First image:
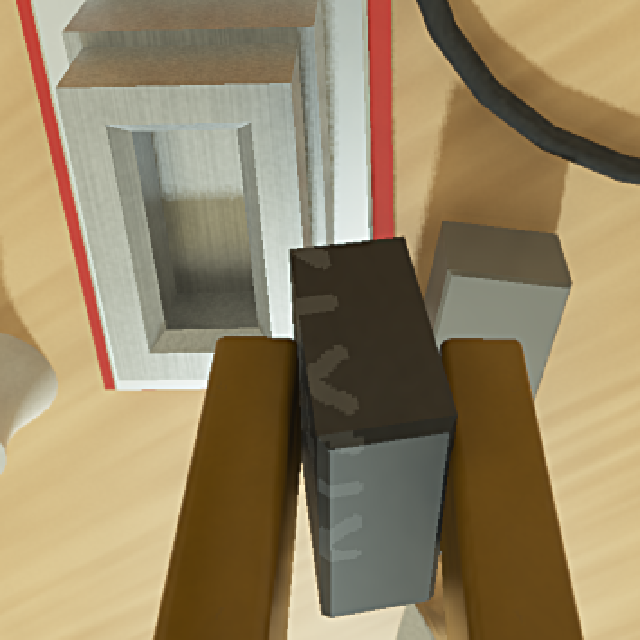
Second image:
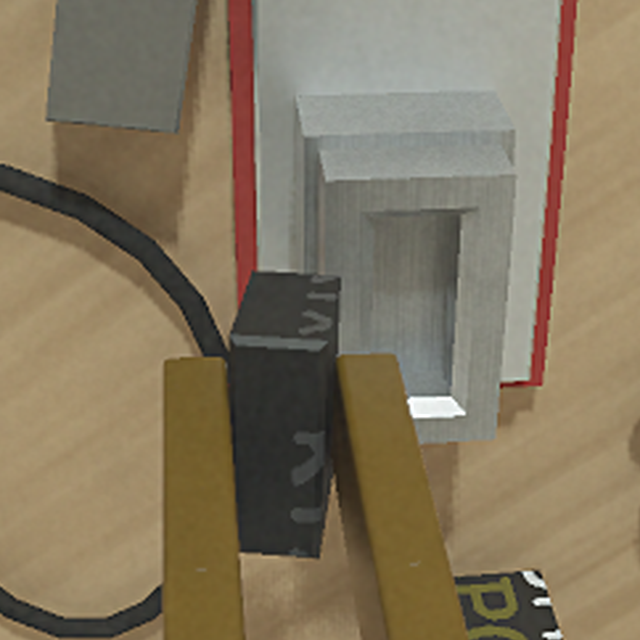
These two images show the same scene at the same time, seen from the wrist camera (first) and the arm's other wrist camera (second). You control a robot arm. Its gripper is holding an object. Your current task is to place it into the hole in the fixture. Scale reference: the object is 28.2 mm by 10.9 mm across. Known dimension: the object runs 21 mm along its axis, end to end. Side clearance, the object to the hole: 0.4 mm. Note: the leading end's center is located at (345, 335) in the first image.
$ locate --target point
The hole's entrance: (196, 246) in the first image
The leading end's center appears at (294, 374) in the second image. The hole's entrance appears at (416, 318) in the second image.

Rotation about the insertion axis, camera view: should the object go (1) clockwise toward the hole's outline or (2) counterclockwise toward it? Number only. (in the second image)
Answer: 2
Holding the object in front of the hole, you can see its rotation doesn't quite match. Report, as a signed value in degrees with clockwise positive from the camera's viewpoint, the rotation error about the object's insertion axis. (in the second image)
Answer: +1.9 degrees
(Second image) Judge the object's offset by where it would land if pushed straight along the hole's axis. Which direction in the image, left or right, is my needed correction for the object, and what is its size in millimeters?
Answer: Right, 17 mm
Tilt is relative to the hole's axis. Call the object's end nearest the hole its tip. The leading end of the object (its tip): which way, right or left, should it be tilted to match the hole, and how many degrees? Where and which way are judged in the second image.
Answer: Left, 8.4°
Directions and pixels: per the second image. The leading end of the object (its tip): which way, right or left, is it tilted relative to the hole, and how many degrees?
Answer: Right, 8.4°
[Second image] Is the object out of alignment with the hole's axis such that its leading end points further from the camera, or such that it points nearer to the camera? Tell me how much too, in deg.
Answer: Further, 9.5 deg
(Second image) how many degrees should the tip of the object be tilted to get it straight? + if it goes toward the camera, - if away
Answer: +9.5°
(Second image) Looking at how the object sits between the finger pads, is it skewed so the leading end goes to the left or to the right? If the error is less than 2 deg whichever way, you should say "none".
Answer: Right
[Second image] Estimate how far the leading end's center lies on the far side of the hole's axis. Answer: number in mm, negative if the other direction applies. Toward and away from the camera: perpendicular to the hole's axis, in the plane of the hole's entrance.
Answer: -4
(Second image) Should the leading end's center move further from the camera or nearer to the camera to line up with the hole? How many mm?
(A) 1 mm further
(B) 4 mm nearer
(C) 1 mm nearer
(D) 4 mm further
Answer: D
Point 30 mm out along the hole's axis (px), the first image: (136, 462)
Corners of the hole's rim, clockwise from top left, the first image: (127, 140), (234, 138), (256, 339), (162, 341)
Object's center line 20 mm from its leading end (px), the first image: (382, 521)
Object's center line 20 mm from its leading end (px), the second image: (276, 450)
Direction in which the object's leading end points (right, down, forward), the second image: [0.09, -0.42, 0.90]
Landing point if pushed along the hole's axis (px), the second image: (286, 318)
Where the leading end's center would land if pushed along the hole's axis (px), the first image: (348, 250)
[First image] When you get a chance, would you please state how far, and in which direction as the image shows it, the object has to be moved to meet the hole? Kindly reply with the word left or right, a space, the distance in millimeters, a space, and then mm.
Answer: left 18 mm
